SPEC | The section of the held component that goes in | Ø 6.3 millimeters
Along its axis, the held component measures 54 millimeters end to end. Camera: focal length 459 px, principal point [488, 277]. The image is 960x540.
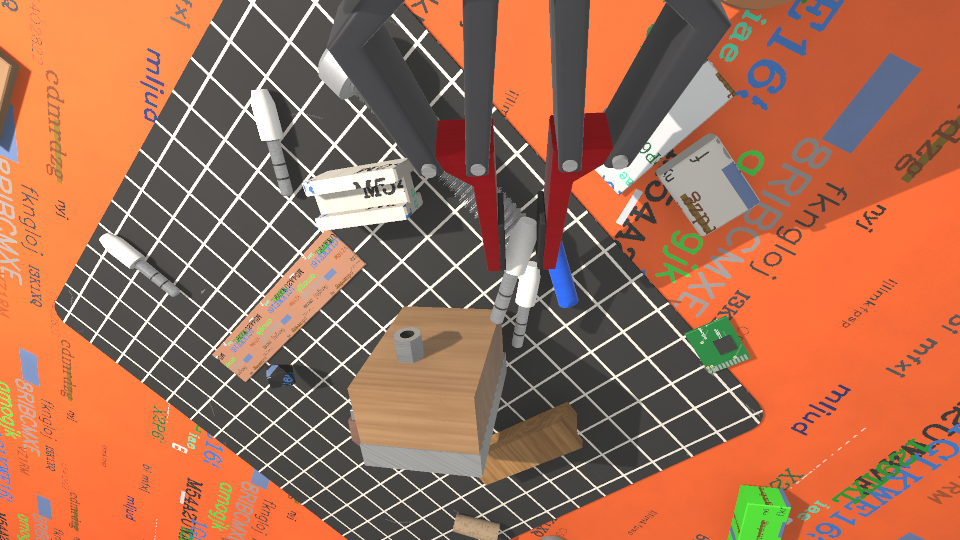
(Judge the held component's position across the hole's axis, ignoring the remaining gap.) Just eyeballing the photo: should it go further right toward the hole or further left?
It should go further left.
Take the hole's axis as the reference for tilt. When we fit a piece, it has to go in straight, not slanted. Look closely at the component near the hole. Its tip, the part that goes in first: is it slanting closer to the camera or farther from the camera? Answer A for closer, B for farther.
B
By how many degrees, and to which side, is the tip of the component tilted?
17° to the left
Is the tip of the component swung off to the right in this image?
No.
